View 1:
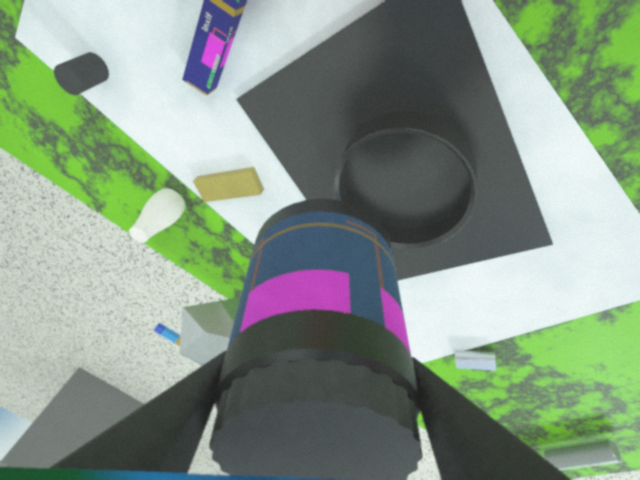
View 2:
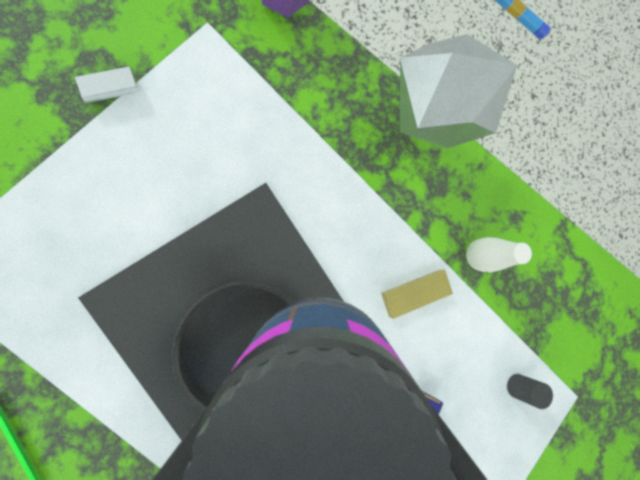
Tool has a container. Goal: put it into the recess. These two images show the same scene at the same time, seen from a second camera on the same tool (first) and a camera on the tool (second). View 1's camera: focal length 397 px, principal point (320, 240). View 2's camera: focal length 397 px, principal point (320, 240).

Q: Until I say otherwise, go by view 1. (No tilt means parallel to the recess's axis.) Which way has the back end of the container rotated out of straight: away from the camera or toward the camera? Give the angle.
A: Toward the camera, 6°

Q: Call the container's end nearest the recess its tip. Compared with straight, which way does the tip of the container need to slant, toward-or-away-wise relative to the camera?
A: Toward the camera

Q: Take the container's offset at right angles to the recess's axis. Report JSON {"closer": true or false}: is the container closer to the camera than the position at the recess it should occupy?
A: {"closer": false}

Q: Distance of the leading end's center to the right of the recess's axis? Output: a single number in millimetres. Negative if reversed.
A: -28.9

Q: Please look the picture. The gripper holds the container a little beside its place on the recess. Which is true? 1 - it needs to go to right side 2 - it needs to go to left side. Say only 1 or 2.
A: 1

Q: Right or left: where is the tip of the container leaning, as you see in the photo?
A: left

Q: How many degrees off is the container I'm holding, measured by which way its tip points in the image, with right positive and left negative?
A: -14°
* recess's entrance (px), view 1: (401, 195)
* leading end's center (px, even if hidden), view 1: (322, 254)
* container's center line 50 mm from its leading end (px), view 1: (319, 339)
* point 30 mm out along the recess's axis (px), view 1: (393, 228)
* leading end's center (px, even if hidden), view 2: (319, 367)
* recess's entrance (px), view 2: (245, 351)
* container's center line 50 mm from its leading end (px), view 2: (319, 415)
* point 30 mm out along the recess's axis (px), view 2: (249, 364)
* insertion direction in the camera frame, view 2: [-0.25, 0.06, 0.97]
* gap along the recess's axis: 56.2 mm
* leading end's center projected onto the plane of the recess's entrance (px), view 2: (296, 344)
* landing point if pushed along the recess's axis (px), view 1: (349, 191)
